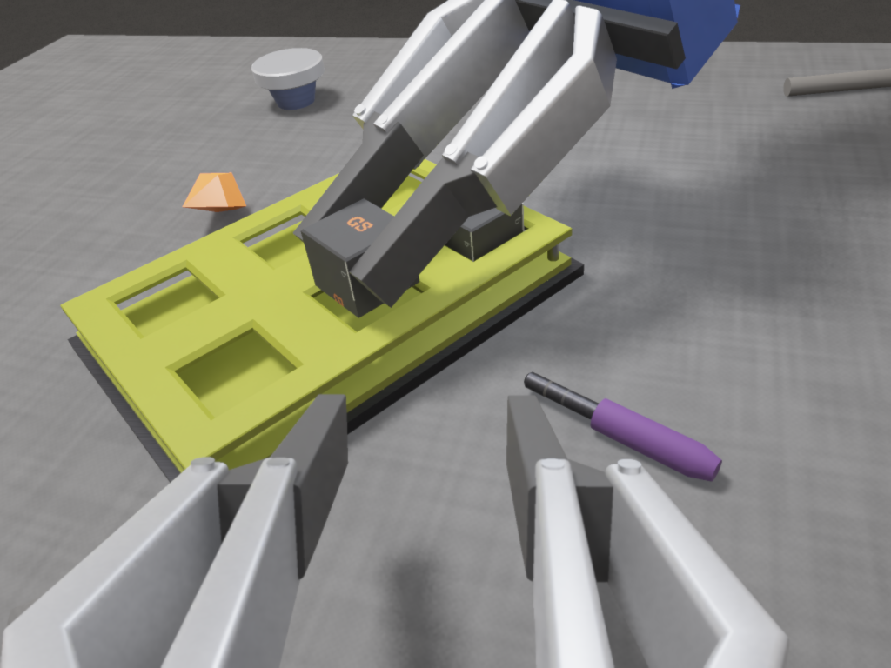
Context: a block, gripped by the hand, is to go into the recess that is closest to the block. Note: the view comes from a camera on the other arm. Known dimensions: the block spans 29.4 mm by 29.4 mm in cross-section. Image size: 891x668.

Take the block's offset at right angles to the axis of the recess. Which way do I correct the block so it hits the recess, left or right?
left
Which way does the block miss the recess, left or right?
right
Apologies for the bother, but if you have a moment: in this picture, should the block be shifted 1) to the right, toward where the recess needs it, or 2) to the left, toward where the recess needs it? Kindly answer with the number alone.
2
